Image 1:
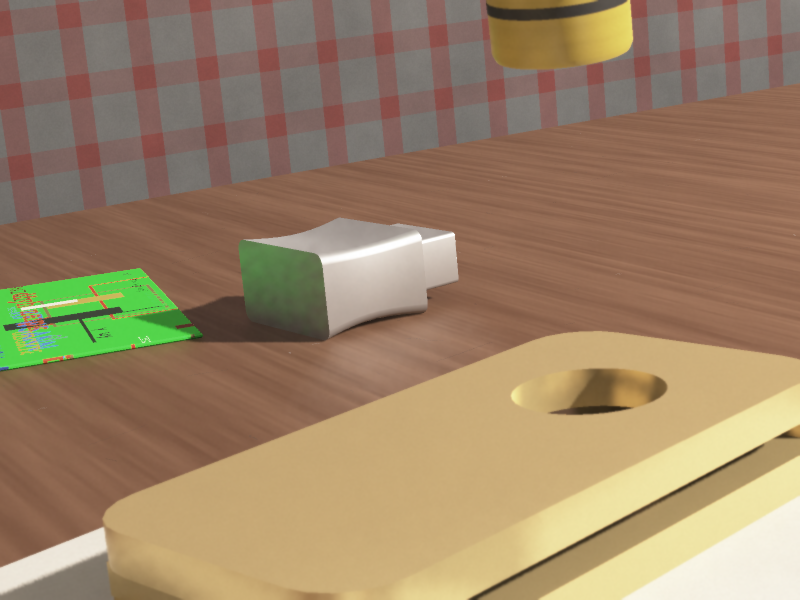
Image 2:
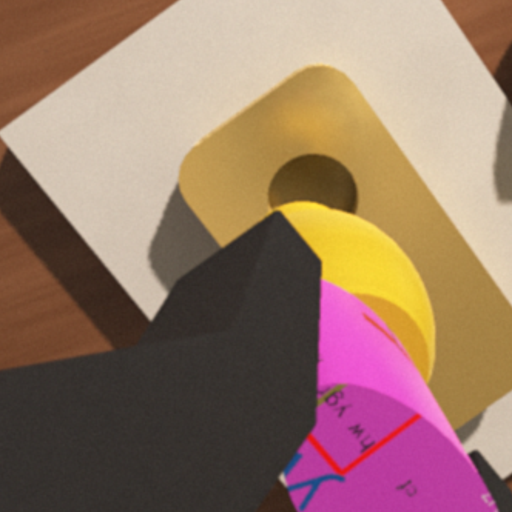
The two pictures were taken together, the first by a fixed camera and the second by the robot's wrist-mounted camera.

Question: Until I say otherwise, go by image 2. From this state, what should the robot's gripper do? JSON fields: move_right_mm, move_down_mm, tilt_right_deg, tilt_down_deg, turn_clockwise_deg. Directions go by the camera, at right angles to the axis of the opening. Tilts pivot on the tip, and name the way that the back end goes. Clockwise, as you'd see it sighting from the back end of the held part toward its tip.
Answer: {"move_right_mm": 4.5, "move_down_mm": 0.8, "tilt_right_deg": -6, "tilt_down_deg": -3, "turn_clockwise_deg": 0}
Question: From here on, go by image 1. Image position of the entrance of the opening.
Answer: (589, 390)
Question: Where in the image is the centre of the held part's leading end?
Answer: (562, 53)
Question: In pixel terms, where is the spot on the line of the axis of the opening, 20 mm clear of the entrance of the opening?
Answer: (580, 259)
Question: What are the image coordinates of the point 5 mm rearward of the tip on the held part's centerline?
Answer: (559, 18)
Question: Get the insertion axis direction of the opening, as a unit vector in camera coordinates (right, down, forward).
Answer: [0.09, 0.97, 0.23]
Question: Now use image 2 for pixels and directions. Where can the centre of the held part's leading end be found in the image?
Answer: (299, 253)
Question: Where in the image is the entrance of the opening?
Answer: (313, 198)
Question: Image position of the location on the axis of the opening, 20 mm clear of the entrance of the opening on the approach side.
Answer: (316, 218)
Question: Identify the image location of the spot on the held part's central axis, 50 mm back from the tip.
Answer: (357, 401)
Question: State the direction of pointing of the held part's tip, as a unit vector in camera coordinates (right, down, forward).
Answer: [-0.18, -0.20, 0.96]
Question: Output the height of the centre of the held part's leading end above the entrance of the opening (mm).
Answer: 49.4 mm
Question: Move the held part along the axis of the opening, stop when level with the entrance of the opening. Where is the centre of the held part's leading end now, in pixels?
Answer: (295, 195)
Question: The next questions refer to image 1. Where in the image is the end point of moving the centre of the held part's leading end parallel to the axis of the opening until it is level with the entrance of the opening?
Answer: (585, 381)
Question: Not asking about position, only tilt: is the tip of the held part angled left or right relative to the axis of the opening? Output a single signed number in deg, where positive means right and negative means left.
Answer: +1
